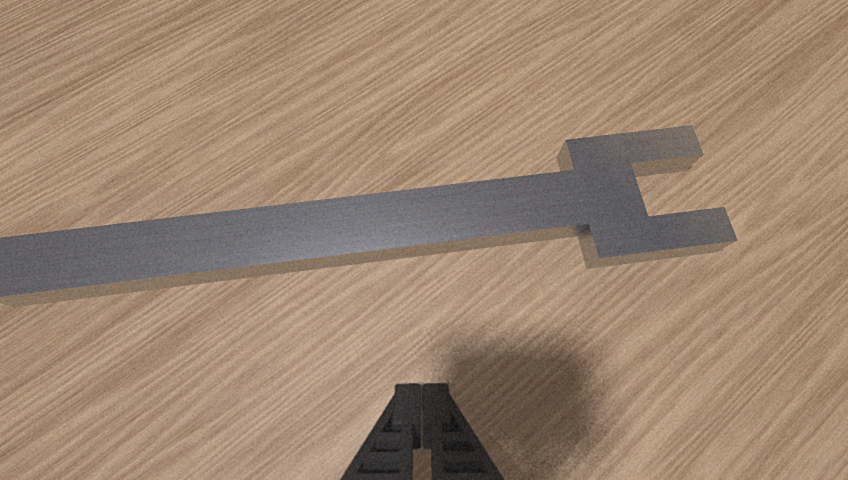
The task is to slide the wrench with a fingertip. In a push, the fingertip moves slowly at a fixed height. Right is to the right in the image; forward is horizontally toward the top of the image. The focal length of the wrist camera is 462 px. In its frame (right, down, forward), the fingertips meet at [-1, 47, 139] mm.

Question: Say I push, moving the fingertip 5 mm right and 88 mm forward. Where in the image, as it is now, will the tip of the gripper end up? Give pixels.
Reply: [437, 144]

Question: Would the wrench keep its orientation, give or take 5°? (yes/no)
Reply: no
